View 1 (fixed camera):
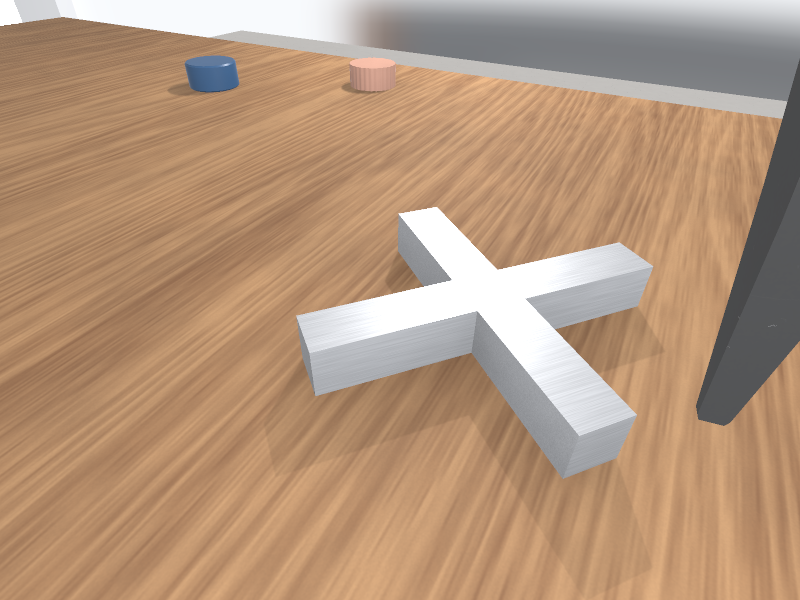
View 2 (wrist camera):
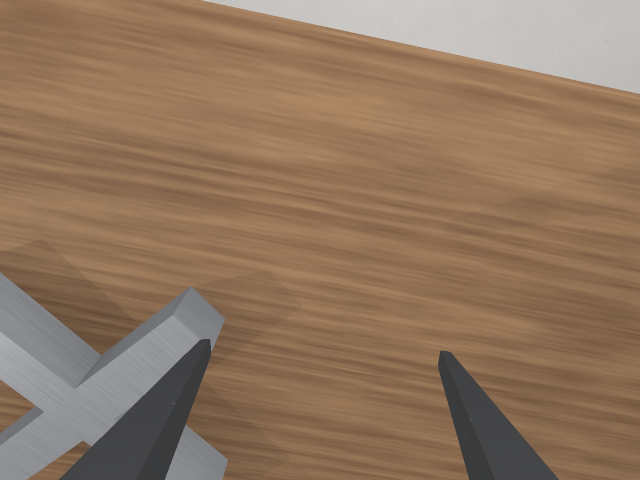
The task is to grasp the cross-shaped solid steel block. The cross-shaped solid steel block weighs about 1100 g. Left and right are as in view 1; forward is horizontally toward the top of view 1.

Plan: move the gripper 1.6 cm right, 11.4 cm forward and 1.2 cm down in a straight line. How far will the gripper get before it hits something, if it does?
All the way
